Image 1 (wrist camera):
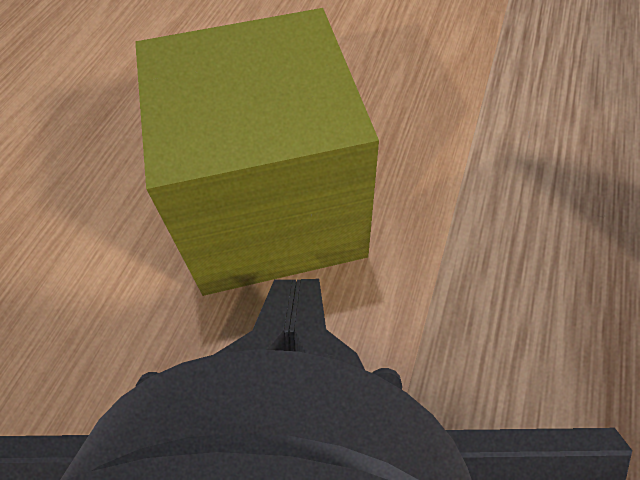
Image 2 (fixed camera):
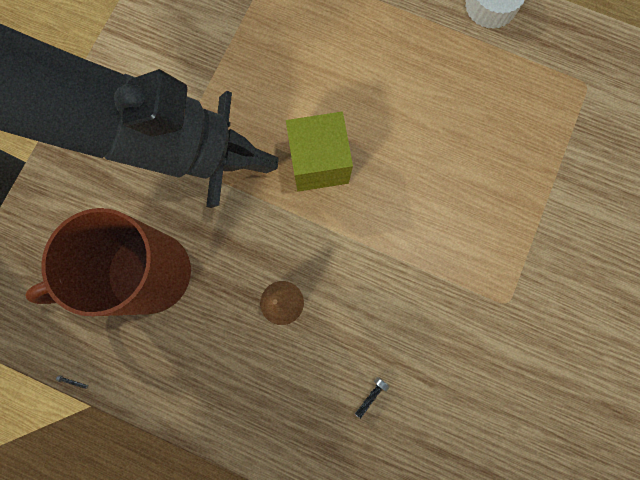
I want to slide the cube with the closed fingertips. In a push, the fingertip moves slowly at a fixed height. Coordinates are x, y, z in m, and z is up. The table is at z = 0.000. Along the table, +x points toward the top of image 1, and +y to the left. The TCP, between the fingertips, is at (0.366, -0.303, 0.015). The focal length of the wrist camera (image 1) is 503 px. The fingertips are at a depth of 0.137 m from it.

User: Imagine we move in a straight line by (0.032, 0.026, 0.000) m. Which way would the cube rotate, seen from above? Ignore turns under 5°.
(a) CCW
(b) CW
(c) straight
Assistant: b
